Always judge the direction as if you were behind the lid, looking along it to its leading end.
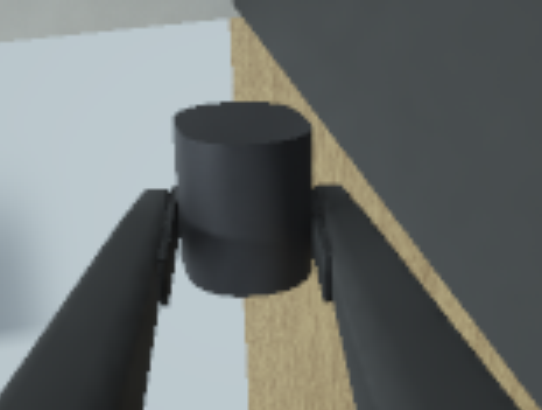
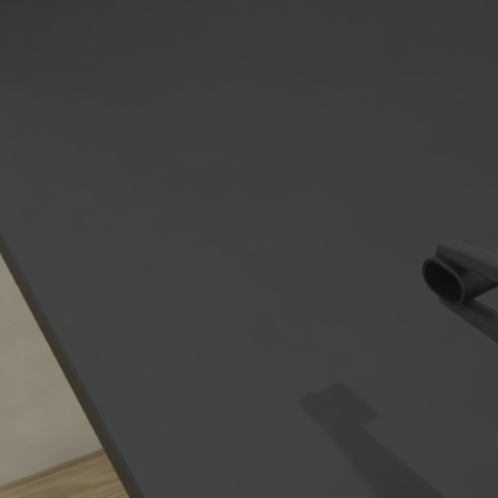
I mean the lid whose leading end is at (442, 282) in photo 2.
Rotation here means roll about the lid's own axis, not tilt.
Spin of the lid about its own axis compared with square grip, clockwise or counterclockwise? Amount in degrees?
11° counterclockwise
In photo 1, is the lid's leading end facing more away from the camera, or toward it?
Away
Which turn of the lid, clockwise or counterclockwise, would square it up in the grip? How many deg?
11° clockwise
